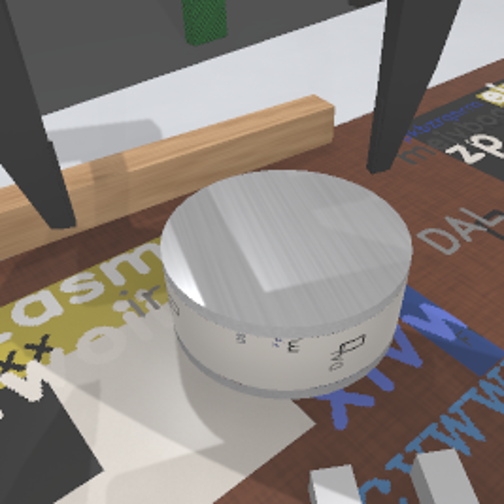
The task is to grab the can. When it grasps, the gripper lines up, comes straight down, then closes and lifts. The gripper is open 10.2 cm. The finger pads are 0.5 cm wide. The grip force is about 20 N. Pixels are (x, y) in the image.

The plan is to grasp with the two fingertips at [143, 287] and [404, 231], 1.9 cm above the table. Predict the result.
It's held firmly, and lifts cleanly.
